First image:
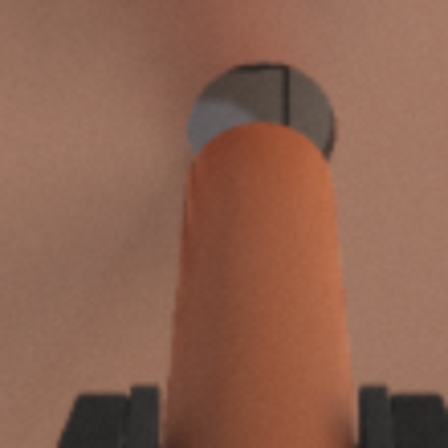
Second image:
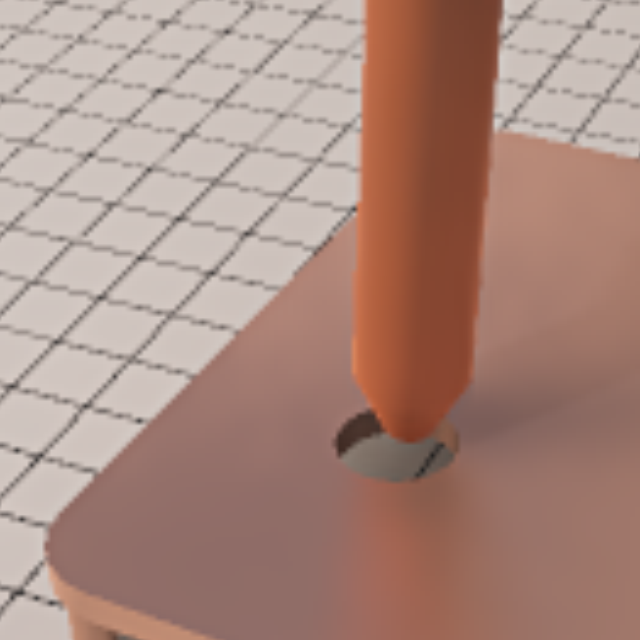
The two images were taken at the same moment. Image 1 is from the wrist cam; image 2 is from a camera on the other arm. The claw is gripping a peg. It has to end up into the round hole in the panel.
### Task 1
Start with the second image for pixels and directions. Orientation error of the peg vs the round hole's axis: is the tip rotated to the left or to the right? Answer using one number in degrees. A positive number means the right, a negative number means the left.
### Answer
-4
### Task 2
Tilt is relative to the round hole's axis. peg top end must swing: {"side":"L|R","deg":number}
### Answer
{"side":"L","deg":4}
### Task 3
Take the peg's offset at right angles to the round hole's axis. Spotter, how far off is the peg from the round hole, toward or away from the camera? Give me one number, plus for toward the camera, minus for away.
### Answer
-2.2 mm
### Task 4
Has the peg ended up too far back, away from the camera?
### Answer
Yes
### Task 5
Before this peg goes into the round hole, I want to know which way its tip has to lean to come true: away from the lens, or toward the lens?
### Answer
Toward the lens
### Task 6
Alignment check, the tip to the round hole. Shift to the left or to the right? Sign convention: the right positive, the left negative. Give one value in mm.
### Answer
-1.3
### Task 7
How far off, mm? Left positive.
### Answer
-1.3 mm
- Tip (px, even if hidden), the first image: (259, 161)
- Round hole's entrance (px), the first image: (261, 133)
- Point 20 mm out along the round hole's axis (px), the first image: (280, 217)
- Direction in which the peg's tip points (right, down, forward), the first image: [0.00, -0.26, 0.97]
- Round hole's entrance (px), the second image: (397, 442)
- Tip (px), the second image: (408, 426)
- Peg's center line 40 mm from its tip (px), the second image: (428, 96)
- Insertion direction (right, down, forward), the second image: [0.06, 0.80, 0.60]
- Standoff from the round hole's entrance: 0.3 mm
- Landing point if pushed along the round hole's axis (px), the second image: (408, 429)
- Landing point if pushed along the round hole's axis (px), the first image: (259, 160)
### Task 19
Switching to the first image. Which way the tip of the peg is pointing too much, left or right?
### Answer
It points too much to the right.
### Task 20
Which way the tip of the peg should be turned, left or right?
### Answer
It should be turned to the left.
